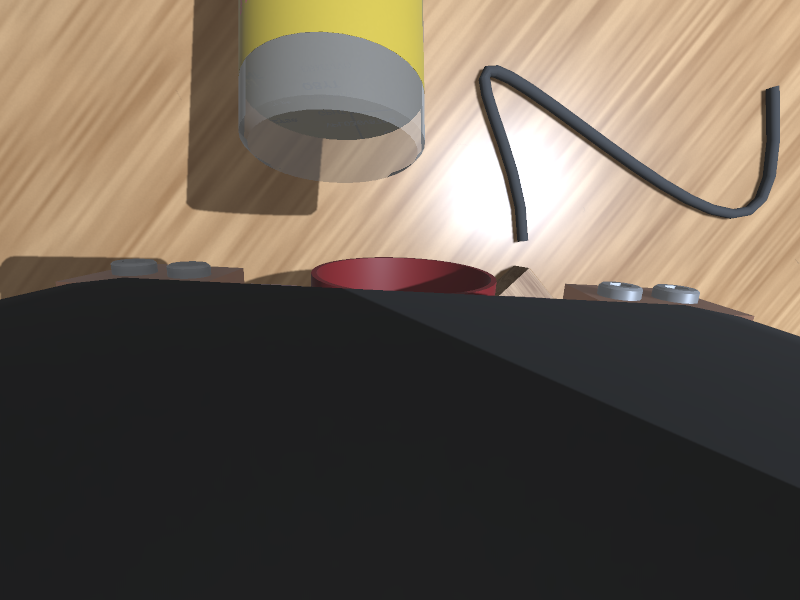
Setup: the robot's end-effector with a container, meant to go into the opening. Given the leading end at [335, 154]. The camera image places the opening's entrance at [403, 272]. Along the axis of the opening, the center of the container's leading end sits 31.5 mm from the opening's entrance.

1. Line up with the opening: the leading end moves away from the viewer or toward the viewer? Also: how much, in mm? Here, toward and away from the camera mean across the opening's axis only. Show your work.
Leading end at [335, 154], opening at [403, 272]
Gap along the axis ≈ 31.5 mm
Pushed straight in, it lands at [336, 268]
Its miss has a component of 1.9 px away from the viewer
Scale that way ≈ 0.68 px/mm
Offset = 1.9 / 0.68 = 2.8 mm
Answer: toward, 2.8 mm
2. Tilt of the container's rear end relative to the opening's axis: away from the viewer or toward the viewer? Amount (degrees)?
away, 18°
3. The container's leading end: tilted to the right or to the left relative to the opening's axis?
right
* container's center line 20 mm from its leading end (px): [335, 82]
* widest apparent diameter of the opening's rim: 175 px
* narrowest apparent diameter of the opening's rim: 36 px
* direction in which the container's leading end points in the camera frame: [0.01, 1.00, -0.04]
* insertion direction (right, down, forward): [-0.04, 0.96, 0.27]
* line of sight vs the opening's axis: 78°
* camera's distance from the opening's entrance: 11.0 cm
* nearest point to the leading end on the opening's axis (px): [409, 156]
